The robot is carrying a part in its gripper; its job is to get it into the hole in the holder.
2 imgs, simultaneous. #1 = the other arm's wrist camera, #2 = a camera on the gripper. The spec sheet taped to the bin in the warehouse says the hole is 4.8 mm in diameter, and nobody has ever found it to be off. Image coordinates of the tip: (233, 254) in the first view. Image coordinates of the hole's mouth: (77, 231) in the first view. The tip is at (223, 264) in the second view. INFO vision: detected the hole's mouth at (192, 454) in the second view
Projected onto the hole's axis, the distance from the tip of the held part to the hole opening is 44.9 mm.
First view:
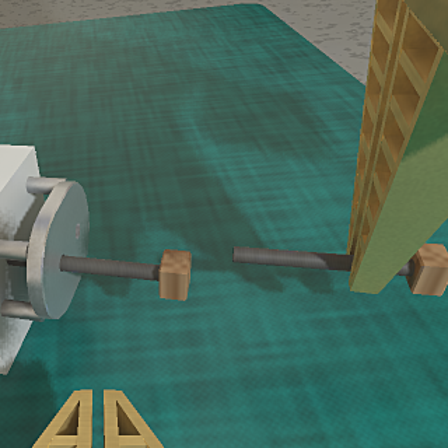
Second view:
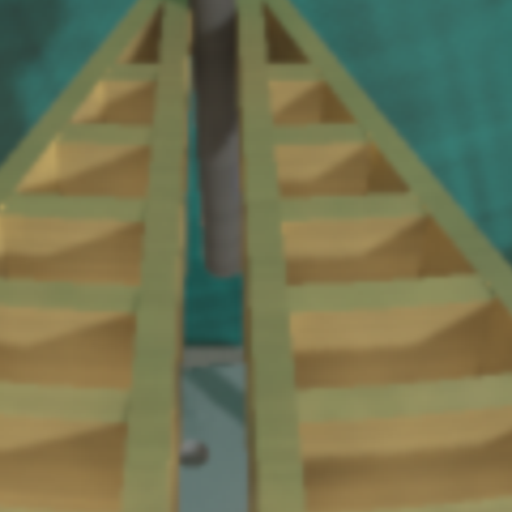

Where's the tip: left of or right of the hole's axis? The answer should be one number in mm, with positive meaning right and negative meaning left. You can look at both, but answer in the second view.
+4.1

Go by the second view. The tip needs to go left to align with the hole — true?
yes

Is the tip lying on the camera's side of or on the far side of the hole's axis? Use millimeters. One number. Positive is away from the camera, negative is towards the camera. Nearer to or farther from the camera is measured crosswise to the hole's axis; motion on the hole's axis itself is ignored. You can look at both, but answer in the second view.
+0.2

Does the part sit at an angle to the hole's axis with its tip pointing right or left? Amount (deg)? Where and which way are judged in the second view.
2° right

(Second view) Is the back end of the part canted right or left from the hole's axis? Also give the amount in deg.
2° left

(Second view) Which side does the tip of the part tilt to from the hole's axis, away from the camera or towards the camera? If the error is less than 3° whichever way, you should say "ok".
ok
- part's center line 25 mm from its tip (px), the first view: (333, 261)
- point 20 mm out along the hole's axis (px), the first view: (144, 236)
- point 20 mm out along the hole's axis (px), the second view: (190, 382)
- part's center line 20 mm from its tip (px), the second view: (217, 136)
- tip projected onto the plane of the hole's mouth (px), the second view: (221, 452)
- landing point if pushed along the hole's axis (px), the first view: (73, 239)

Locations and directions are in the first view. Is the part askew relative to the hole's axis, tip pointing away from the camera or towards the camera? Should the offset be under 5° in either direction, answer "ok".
ok

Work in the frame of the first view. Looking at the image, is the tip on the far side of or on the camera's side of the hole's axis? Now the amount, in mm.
3.0 mm to the camera's side

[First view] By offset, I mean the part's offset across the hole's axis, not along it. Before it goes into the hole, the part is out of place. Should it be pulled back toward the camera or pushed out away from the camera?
Pushed out
